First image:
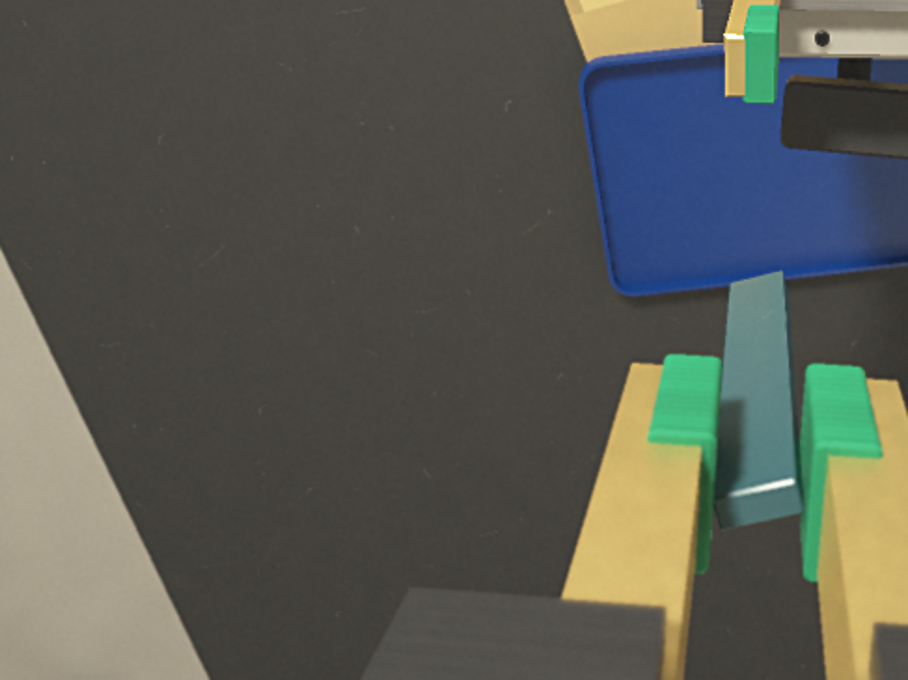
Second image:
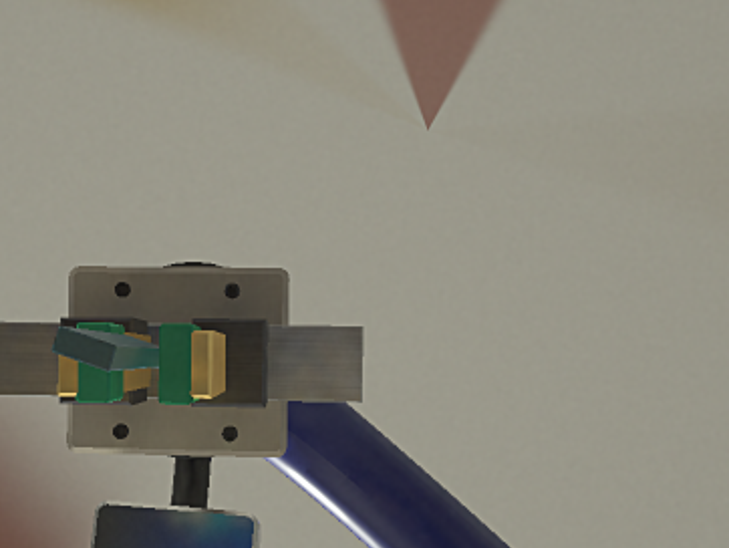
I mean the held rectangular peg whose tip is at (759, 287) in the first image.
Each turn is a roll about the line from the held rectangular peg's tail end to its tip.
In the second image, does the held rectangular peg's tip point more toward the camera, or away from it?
toward
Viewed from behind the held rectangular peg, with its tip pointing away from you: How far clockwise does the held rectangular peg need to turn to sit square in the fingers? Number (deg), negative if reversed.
18
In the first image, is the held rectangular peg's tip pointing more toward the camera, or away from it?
away
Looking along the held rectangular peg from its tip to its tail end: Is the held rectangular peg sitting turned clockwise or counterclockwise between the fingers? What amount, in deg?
18° clockwise
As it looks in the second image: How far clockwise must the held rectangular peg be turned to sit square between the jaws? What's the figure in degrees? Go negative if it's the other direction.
-18
